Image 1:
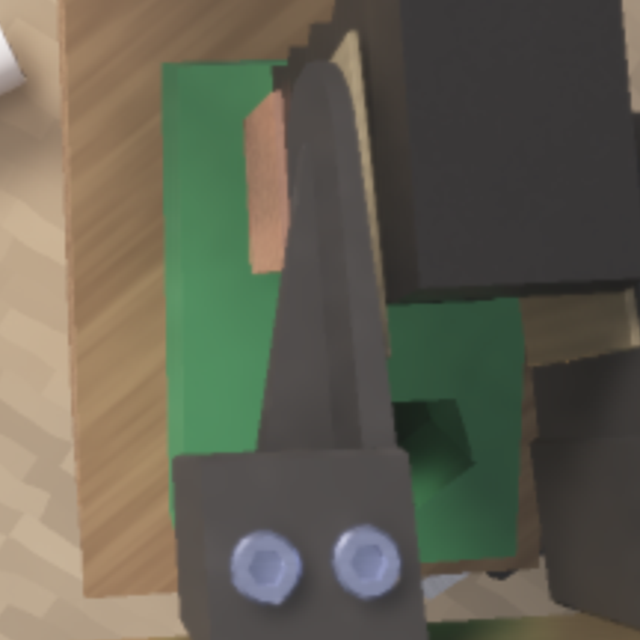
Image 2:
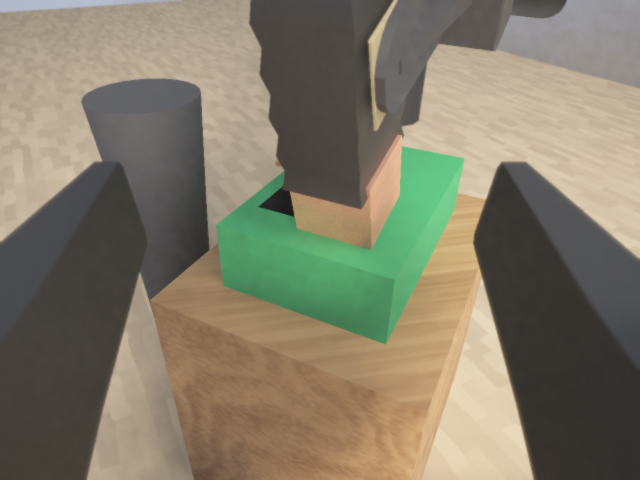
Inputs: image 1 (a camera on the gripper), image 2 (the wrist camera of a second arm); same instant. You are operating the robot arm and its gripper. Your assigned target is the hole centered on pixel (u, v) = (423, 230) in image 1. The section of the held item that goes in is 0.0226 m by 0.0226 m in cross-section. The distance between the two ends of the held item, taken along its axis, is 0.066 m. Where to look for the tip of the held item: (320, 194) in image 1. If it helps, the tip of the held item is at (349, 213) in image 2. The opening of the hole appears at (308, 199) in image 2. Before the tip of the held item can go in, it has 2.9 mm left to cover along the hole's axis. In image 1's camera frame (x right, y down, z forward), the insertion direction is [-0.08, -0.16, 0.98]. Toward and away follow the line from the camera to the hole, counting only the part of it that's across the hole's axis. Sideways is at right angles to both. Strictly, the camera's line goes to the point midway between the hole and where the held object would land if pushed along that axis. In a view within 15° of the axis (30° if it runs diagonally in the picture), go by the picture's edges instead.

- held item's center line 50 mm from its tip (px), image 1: (448, 144)

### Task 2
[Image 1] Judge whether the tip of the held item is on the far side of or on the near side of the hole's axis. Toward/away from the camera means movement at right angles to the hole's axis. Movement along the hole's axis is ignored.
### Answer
near side

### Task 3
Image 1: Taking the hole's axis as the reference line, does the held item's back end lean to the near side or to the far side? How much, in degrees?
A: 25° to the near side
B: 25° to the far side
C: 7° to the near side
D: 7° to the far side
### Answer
C

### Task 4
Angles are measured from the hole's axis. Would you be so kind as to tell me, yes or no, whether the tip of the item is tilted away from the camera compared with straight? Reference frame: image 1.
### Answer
Yes
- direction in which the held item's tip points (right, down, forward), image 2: [0.11, 0.67, 0.73]
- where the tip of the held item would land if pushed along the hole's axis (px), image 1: (315, 191)
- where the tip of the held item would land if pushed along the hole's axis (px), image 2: (348, 222)
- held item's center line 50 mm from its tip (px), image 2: (338, 48)
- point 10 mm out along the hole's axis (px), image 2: (308, 170)

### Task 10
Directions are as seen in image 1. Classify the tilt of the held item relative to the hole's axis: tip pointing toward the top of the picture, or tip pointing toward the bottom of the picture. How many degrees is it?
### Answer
down, 13°

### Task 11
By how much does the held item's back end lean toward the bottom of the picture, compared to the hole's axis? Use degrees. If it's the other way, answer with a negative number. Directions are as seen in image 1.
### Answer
-13
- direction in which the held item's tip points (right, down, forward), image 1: [-0.07, 0.10, 0.99]
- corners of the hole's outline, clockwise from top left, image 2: (257, 206), (293, 176), (355, 191), (325, 225)
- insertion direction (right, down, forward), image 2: [-0.01, 0.83, 0.56]

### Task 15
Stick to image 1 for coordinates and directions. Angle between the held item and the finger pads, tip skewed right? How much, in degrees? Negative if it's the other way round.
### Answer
-1
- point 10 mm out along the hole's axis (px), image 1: (449, 244)

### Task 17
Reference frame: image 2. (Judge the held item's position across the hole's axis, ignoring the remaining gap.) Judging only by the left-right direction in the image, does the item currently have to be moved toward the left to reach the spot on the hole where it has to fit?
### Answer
Yes

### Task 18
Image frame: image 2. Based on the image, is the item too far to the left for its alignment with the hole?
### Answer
No
